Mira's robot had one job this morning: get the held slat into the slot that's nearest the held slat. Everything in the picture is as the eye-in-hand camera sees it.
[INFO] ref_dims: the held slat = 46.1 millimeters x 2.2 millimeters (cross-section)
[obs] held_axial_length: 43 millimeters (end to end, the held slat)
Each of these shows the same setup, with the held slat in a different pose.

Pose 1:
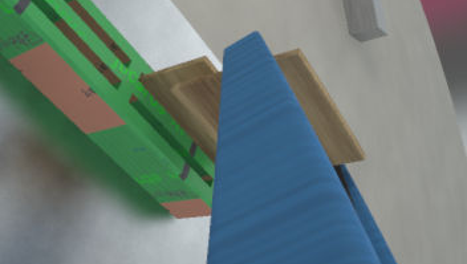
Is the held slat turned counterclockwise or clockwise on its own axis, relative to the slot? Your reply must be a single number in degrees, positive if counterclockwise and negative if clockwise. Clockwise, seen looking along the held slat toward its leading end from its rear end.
0

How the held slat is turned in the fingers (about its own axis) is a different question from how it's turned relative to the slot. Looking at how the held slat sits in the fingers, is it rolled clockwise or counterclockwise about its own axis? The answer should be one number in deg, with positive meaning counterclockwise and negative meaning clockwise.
1

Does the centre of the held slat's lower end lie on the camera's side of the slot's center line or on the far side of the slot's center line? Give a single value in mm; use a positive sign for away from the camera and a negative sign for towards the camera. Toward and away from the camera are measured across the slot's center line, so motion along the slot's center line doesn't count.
0.3
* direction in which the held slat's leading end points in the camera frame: [-0.74, 0.18, 0.65]

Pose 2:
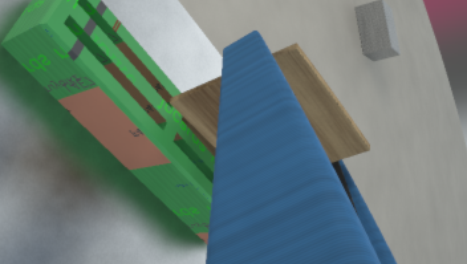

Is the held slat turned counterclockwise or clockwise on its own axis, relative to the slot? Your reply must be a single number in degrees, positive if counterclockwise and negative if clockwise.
2

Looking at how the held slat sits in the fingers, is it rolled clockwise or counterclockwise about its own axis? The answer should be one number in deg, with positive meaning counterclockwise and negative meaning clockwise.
2

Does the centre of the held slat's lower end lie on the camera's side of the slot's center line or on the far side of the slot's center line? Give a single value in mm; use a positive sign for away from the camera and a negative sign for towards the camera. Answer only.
-14.1
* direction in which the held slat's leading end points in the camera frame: [-0.74, 0.31, 0.60]

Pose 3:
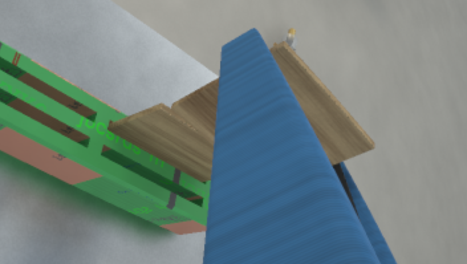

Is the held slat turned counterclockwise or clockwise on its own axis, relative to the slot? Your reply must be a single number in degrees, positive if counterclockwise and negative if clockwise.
-12

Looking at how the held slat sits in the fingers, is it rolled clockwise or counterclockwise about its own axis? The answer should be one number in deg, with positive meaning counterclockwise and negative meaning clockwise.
-1

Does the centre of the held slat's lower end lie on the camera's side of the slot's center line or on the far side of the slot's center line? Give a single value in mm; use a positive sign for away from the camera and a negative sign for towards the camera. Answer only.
4.6
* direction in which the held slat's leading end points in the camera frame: [-0.66, 0.36, 0.66]

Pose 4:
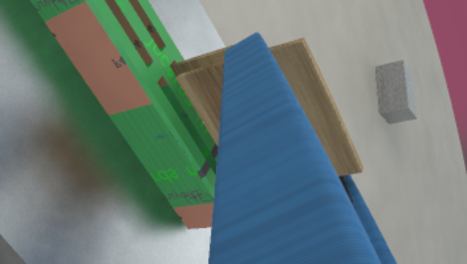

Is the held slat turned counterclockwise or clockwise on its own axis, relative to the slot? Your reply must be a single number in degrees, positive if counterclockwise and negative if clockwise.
0

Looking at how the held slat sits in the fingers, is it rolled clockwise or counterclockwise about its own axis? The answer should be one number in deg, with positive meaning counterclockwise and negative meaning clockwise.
-12

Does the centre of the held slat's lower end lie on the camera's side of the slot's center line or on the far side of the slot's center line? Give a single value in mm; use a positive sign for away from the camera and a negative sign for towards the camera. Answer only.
0.0
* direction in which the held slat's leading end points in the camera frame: [-0.74, 0.18, 0.65]

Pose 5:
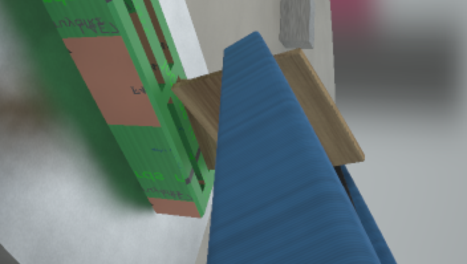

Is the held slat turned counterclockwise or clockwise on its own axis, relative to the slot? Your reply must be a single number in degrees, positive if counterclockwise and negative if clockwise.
0

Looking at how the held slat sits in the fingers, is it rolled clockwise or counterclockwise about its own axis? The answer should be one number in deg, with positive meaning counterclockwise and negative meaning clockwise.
0

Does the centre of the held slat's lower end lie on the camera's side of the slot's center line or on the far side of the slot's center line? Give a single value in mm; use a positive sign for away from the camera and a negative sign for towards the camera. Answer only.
-9.2
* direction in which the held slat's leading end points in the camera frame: [-0.74, 0.18, 0.65]

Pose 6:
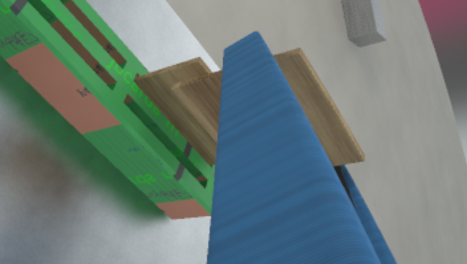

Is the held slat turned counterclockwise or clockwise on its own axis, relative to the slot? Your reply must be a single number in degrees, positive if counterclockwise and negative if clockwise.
0

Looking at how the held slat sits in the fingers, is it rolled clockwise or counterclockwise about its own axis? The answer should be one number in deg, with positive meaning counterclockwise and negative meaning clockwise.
0

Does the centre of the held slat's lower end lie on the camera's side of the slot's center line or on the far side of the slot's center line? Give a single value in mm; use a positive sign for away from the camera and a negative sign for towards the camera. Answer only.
0.0
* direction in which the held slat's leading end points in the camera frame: [-0.74, 0.18, 0.65]
